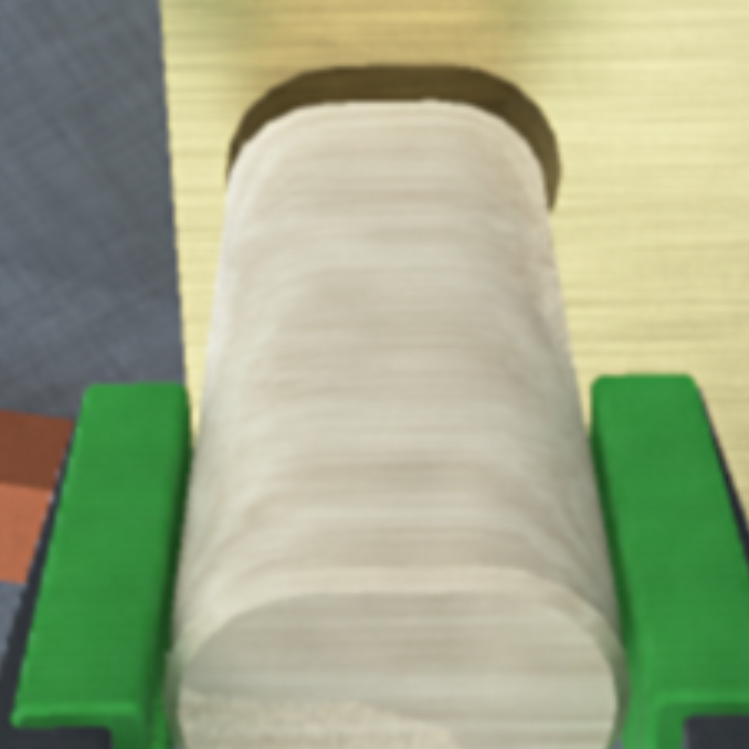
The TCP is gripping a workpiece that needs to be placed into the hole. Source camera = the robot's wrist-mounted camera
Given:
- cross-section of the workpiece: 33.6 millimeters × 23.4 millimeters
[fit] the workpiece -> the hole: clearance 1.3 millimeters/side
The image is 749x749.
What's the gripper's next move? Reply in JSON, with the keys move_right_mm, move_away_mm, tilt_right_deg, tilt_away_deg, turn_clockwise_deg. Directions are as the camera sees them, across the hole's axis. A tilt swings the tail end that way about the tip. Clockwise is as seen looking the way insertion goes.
{"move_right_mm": 0.9, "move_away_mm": -0.7, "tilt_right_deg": 0, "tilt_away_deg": 0, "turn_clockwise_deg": 0}
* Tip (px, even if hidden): (385, 196)
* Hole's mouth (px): (393, 174)
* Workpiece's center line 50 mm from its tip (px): (392, 494)
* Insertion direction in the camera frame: [0.00, -0.39, 0.92]
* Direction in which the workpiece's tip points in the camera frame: [0.00, -0.39, 0.92]
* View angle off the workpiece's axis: 29°
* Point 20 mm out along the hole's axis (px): (396, 272)
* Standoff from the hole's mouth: 3.6 mm
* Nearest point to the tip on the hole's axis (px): (394, 190)
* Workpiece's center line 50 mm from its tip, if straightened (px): (392, 495)
